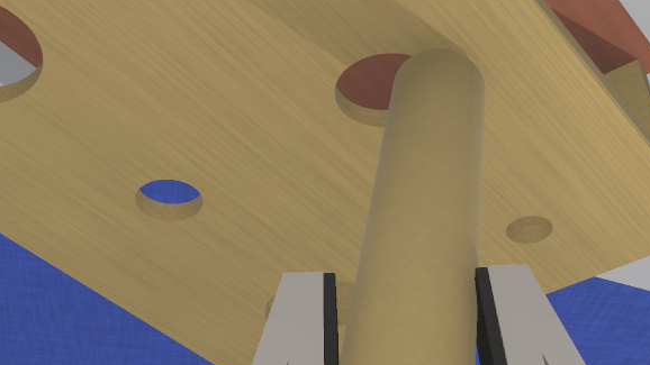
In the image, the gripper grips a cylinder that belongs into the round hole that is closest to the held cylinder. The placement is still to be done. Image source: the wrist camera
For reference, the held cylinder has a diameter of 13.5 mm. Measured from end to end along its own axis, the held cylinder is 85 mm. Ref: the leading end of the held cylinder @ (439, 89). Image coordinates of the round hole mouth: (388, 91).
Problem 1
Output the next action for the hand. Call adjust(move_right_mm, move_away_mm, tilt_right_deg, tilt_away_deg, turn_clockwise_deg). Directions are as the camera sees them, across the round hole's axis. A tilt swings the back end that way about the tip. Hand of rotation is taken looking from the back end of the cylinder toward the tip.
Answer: adjust(-7.5, 1.9, 7, 19, 0)
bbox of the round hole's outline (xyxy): [334, 53, 442, 127]
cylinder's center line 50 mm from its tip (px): (413, 310)
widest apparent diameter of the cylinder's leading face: 92 px
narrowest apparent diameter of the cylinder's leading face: 80 px
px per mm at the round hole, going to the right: 6.6
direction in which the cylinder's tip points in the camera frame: [0.16, -0.47, 0.87]
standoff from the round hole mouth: 2.5 mm
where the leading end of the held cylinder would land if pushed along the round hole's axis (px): (437, 77)
